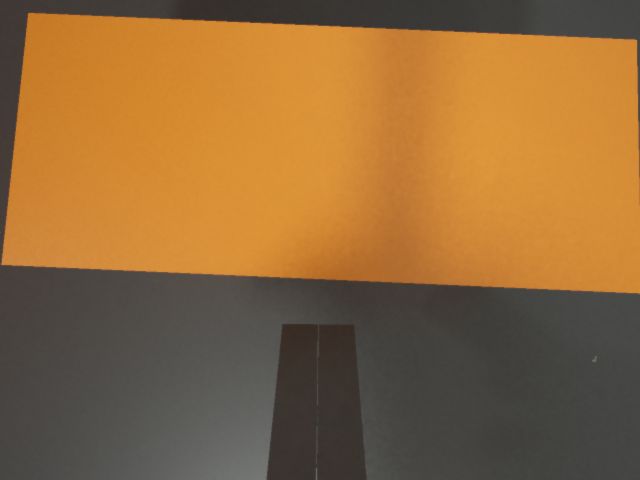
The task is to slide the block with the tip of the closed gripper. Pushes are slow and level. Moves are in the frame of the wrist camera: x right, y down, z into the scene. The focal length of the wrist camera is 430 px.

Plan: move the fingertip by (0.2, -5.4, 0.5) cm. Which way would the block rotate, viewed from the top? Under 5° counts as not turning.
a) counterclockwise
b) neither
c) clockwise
b

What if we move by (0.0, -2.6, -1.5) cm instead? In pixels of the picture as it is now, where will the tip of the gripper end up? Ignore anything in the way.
(317, 247)

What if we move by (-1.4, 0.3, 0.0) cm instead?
(268, 348)

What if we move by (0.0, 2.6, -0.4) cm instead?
(318, 430)

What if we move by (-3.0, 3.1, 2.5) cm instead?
(233, 408)
